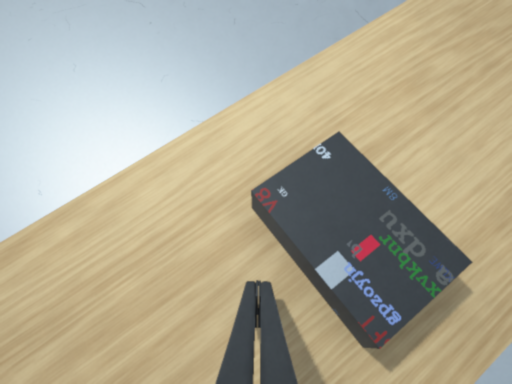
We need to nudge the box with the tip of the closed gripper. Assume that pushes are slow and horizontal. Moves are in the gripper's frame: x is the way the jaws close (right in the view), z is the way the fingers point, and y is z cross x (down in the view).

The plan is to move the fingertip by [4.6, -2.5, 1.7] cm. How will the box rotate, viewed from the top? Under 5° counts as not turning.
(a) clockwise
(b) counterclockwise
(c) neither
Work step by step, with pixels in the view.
The push goes from [258, 295] to [340, 241].
In the view, it goes mostly right.
The center of mass is at [349, 232].
The push's line passes through the center of mass.
Pushing right, through the center of mass, slides it with almost no turn.
Answer: c
